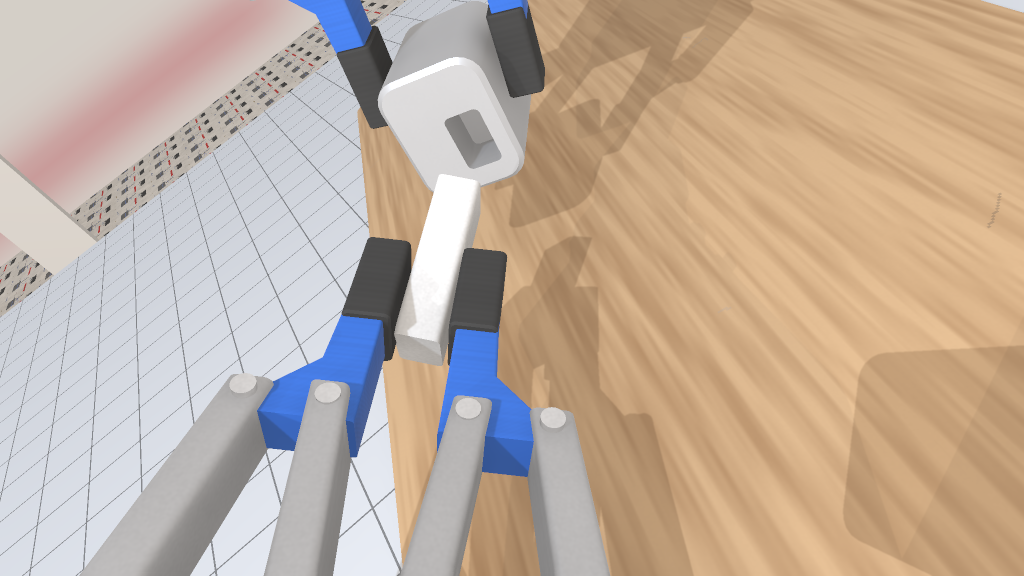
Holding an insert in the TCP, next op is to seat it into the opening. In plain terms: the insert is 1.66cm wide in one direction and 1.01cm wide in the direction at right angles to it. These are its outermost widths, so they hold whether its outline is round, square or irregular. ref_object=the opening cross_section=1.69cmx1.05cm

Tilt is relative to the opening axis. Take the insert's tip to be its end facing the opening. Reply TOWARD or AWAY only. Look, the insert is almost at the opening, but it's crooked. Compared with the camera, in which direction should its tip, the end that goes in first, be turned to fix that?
AWAY
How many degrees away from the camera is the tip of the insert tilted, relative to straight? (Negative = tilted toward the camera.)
-23.8°
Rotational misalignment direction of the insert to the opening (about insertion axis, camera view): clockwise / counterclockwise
clockwise
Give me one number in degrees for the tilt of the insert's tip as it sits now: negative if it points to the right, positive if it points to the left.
-2.4°
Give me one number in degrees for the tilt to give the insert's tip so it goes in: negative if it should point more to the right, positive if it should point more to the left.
+2.4°
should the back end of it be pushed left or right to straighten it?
right
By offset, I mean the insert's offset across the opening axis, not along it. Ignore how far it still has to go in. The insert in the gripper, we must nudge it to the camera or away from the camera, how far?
Away from the camera, 1.5 mm.
